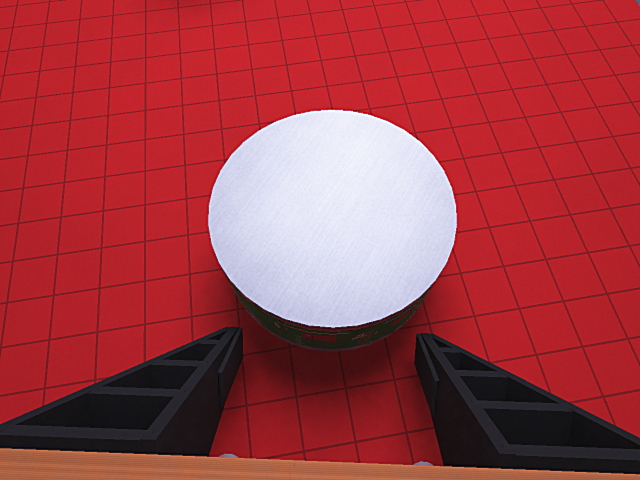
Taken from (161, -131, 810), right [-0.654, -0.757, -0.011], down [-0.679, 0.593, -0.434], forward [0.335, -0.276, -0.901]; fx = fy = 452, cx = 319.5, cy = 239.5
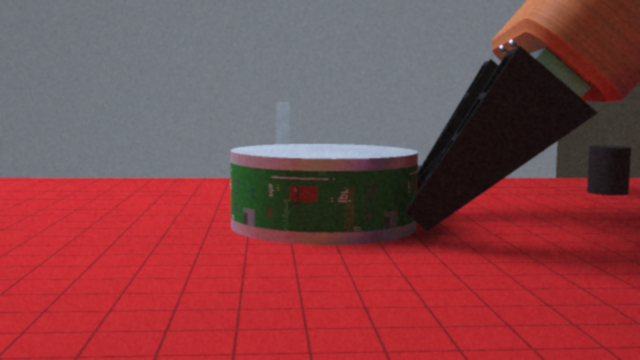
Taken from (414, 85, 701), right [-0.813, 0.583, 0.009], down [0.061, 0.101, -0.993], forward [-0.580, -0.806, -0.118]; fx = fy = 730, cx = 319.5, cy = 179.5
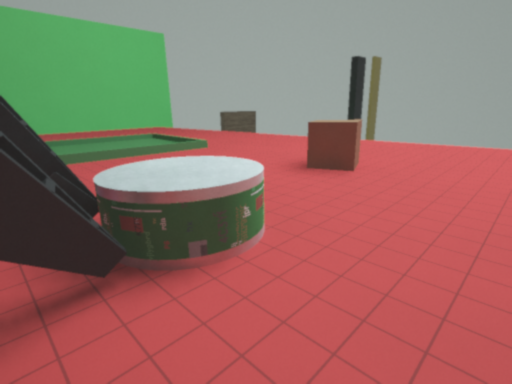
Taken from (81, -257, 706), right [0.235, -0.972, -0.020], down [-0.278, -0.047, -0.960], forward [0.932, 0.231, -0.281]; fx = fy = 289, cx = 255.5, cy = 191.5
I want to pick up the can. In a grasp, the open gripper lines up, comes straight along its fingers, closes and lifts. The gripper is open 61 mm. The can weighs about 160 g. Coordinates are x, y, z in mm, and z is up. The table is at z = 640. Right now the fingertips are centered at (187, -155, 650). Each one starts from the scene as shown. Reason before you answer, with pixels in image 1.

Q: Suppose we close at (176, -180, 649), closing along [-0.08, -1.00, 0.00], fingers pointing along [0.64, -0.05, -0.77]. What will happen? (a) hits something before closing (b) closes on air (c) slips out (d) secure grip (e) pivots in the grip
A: Open fingertips: (332, 376) and (461, 277)
Their height above the table: 9 mm
Way in: clear.
The fingers overlap it by 7 mm from their tips.
They meet a corner or a slope.
That's too steep for friction to hold.
Answer: c

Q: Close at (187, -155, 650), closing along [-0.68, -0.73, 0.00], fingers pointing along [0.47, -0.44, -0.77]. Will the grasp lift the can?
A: Open fingertips: (243, 342) and (415, 348)
Their height above the table: 10 mm
Way in: clear.
The fingers overlap it by 7 mm from their tips.
They meet a corner or a slope.
That's too steep for friction to hold.
Answer: No.

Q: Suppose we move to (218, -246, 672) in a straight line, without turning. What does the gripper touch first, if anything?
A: Path of the gripper's tip: (328, 345) to (452, 117)
Height above the table: 10 mm to 32 mm
After 7 mm, a finger hits the can at (252, 309).
Answer: The can
